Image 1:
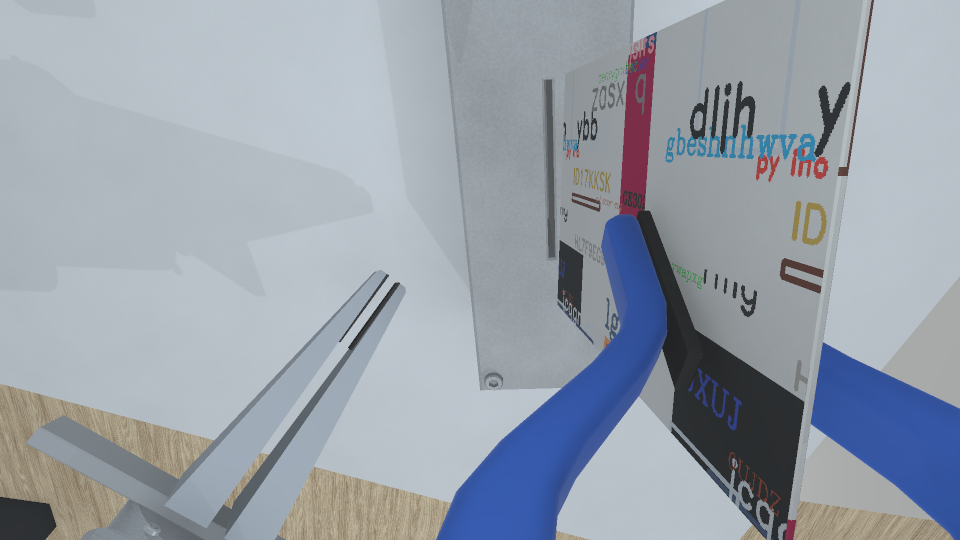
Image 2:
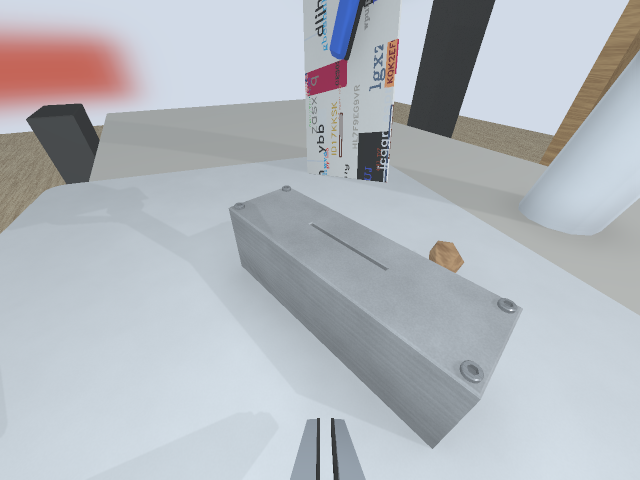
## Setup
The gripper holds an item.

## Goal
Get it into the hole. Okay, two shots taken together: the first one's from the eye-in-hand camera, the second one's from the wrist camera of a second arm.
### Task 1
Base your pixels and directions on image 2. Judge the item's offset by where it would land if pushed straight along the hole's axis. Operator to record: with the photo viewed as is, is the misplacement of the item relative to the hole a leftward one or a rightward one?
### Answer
Leftward
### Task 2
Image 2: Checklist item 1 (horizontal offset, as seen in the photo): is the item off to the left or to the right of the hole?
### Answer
Left
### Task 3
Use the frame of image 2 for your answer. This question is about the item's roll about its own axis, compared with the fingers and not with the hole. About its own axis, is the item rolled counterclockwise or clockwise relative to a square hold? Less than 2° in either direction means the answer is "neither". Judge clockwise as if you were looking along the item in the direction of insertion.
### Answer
neither
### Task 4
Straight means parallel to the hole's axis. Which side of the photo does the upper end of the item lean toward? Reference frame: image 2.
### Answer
The left.
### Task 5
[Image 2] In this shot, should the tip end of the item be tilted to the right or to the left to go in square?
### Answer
It should be tilted to the left.
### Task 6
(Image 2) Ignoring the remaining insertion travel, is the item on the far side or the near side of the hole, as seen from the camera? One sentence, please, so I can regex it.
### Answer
It is on the far side.
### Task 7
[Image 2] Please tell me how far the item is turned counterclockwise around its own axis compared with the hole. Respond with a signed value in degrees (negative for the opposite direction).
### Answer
-5
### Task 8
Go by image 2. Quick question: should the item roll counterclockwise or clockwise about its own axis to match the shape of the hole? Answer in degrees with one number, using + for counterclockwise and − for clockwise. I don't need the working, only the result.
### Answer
5
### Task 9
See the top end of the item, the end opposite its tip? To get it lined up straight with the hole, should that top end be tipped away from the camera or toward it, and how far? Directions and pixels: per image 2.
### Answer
Toward the camera, 17 degrees.
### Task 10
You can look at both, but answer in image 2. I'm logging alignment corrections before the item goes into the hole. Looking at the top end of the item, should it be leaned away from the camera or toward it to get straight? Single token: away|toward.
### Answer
toward
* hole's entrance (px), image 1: [550, 175]
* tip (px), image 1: [562, 194]
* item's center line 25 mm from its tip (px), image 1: [596, 206]
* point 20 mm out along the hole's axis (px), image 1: [554, 198]
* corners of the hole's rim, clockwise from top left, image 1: [544, 80], [552, 80], [555, 257], [548, 258]
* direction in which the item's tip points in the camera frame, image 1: [-0.12, -0.22, 0.97]
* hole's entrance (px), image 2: [344, 243]
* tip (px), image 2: [341, 177]
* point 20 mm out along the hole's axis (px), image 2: [347, 212]
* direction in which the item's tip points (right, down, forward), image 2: [0.01, 0.94, 0.34]
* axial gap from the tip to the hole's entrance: 36.3 mm
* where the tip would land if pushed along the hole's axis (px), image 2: [336, 237]
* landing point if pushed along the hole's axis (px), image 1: [552, 153]
